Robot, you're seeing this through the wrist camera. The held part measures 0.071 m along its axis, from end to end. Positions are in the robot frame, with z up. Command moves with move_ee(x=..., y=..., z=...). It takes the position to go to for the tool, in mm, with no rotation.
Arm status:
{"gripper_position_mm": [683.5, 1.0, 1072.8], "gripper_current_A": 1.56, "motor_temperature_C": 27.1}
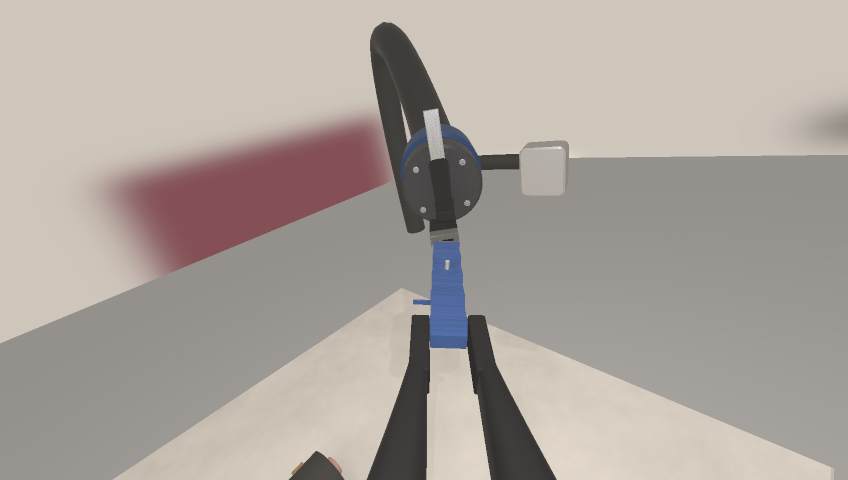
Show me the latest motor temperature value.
27.1 C
